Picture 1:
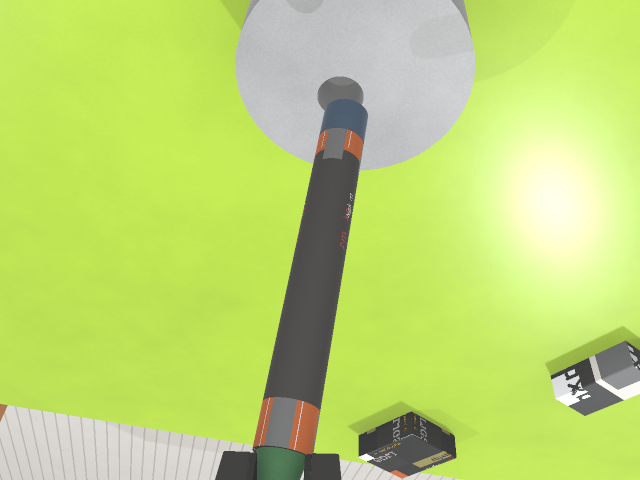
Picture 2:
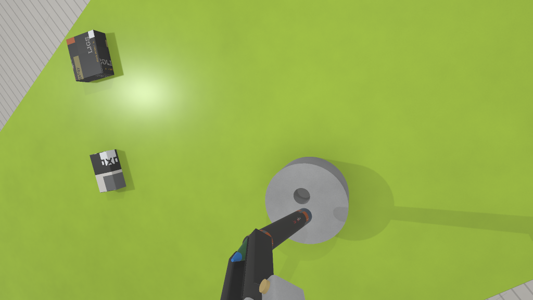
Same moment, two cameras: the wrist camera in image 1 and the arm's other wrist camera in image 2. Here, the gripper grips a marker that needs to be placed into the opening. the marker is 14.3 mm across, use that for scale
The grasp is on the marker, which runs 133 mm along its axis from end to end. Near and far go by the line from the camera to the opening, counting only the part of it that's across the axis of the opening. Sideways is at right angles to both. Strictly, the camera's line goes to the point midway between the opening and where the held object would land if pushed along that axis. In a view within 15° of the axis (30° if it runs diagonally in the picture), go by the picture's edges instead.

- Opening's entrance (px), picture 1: [340, 96]
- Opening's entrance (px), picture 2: [301, 196]
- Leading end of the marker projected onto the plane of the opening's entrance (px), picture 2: [308, 205]
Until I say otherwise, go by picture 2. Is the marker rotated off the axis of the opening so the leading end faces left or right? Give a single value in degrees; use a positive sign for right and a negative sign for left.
10
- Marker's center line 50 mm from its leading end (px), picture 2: [287, 226]
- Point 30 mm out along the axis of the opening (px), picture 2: [295, 206]
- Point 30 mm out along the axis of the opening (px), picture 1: [336, 147]
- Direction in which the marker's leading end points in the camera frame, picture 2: [0.39, 0.06, 0.92]
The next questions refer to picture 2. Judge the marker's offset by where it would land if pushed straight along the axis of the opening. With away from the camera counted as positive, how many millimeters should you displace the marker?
-6 mm
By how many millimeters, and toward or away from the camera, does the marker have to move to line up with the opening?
6 mm toward the camera.
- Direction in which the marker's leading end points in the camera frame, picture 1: [0.16, -0.83, 0.53]
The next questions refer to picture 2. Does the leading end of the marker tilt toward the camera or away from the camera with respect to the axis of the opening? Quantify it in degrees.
Away, 8°
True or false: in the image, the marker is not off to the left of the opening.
True
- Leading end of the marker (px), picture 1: [346, 112]
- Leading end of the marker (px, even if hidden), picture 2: [304, 215]
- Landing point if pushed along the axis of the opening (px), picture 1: [349, 68]
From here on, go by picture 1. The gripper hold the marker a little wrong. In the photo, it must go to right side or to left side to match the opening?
Left side
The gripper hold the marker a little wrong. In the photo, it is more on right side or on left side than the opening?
Right side
